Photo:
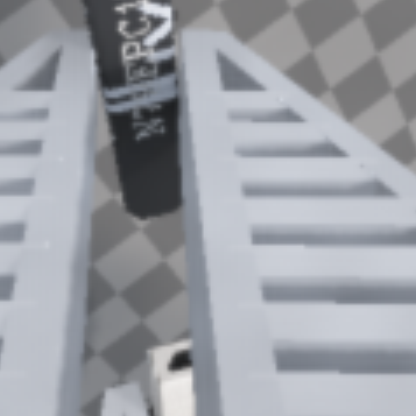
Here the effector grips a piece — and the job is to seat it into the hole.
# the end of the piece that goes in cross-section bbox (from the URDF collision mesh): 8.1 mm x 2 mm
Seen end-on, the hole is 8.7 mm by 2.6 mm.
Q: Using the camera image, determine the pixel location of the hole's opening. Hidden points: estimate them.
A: (198, 355)

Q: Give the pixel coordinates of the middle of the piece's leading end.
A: (158, 212)

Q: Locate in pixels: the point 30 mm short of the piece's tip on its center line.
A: (130, 28)

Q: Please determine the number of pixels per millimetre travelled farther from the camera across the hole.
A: 6.1

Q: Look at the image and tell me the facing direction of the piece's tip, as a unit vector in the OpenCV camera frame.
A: [0.12, 0.72, 0.69]

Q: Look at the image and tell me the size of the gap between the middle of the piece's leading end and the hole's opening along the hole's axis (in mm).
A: 25.4 mm

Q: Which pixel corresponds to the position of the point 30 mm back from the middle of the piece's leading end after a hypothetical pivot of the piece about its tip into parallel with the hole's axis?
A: (143, 6)

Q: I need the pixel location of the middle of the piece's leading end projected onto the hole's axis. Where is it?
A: (192, 222)

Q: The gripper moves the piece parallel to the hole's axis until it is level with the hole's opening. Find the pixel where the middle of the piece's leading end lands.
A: (167, 345)

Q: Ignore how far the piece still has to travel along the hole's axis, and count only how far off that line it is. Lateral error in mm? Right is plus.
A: -4.1 mm

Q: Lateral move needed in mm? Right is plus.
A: 4.1 mm

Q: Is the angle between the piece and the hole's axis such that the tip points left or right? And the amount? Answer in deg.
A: Right, 3°

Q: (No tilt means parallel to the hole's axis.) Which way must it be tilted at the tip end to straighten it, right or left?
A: left

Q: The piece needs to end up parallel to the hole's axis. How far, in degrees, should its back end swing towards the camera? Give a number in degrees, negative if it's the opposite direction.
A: -7

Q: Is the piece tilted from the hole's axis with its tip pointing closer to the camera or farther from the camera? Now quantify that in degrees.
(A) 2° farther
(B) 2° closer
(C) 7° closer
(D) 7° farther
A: D

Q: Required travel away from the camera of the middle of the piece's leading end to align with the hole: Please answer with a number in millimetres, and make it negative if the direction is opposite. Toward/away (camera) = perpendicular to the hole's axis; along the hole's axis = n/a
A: -2.0

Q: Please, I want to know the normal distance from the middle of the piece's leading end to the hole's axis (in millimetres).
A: 4.6 mm
